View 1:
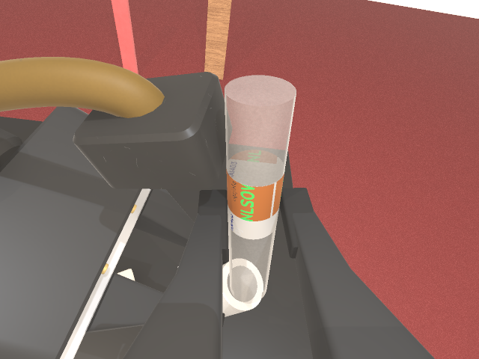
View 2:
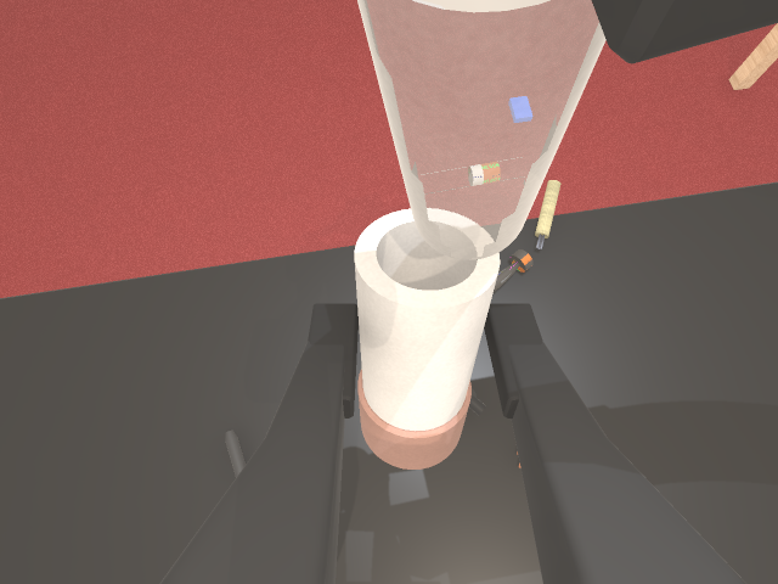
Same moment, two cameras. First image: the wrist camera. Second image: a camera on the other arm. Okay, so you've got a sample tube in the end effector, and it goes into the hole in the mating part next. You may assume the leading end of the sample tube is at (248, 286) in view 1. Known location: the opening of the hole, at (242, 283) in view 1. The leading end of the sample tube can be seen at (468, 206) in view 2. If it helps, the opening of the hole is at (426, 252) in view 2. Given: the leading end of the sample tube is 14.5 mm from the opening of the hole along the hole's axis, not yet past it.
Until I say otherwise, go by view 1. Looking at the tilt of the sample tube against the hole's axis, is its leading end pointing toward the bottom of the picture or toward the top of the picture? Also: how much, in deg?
down, 25°
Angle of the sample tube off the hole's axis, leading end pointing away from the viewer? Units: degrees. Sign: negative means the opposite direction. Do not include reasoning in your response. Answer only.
21
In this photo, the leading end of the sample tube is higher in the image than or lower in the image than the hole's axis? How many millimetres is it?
lower, 2.5 mm
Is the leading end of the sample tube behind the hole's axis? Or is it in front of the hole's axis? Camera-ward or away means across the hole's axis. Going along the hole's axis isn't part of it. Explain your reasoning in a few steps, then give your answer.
View 1: leading end at (248, 286), hole at (242, 283)
View 2: leading end at (468, 206), hole at (426, 252)
Let g be the gap along the axis, d the offset away from view 1's camera, and s the offset downward in view 1
s ≈ 2.5 mm
In view 1 it looks 2.2 mm out along the axis: 0.54 g + 0.84 d - 0.01 s = 2.2
In view 2 it looks 6.5 mm across the axis (right is positive): -0.69 d + 0.73 s = 6.5
Solving: g = 14.7 mm, d = -6.8 mm
Final answer: in front
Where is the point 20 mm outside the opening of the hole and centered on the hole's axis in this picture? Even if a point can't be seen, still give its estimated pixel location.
(261, 275)
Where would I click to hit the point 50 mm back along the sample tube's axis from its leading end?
(251, 226)
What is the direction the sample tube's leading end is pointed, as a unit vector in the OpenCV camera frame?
[0.00, 0.74, 0.67]
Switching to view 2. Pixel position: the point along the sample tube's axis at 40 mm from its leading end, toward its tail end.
(482, 40)
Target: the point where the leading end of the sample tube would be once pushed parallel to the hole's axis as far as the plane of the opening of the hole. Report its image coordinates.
(458, 266)
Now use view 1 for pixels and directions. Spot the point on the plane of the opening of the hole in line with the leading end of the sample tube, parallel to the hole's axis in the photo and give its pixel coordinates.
(234, 291)
